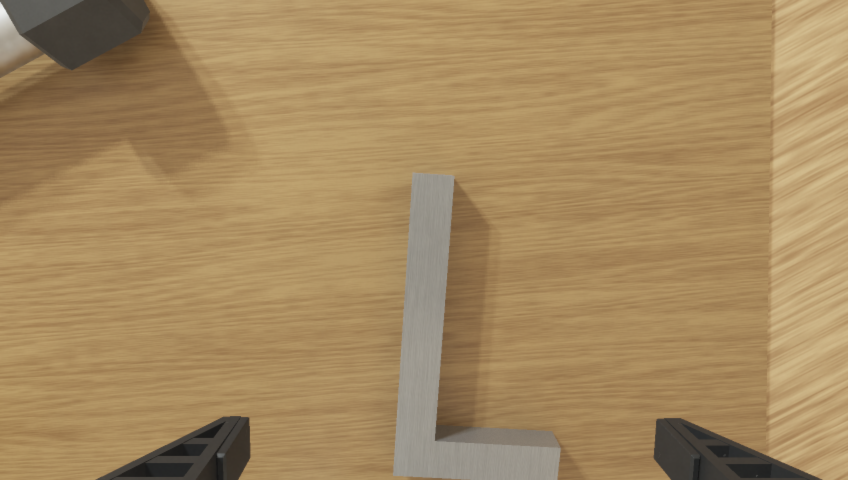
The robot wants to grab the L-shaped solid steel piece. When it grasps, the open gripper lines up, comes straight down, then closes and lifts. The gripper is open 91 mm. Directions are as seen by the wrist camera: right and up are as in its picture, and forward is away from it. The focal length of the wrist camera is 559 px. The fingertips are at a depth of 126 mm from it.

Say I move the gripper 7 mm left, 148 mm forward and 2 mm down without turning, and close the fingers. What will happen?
It's held firmly, and lifts cleanly.
